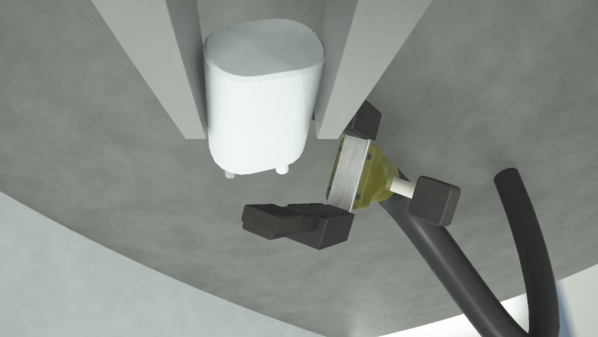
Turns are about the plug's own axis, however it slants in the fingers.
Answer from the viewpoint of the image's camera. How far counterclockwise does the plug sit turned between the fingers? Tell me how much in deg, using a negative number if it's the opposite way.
17.6
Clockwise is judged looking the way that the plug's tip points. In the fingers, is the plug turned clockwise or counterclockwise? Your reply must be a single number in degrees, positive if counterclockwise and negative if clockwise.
17.6
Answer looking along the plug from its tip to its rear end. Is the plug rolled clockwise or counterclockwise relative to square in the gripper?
Clockwise
